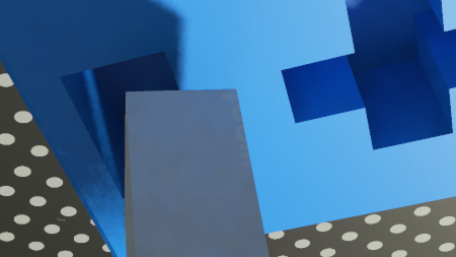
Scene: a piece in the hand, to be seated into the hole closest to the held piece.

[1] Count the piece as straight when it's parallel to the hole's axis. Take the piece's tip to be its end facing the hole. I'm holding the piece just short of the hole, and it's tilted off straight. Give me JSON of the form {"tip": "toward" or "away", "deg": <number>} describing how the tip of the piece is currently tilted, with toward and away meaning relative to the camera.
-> {"tip": "toward", "deg": 2.0}

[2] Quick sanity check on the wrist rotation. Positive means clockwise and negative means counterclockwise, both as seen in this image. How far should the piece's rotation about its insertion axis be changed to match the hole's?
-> -17.4°

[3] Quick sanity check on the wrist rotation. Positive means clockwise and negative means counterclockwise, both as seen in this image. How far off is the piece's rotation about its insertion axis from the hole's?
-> 17.4°

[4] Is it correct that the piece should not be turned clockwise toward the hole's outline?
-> Yes

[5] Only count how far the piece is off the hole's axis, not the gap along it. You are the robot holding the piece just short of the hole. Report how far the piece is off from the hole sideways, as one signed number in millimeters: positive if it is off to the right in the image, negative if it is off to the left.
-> +6 mm

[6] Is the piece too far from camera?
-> No

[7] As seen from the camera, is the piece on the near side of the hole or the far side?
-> near
